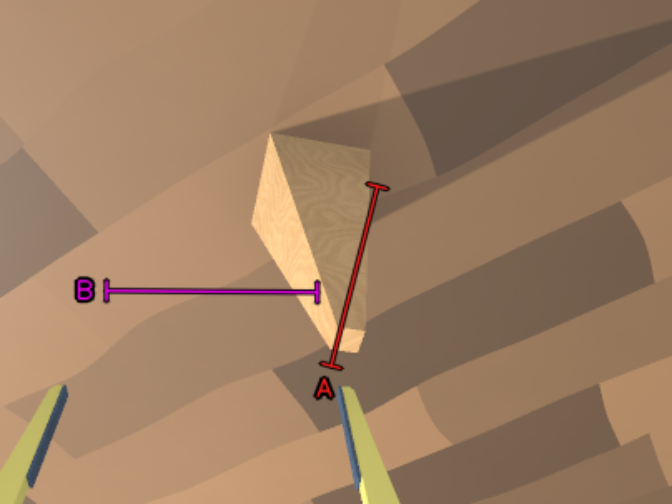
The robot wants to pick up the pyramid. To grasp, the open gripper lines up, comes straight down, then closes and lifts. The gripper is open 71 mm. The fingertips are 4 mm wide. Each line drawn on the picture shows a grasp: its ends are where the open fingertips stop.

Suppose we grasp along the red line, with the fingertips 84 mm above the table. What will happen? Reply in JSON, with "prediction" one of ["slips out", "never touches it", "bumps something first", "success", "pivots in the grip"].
{"prediction": "success"}
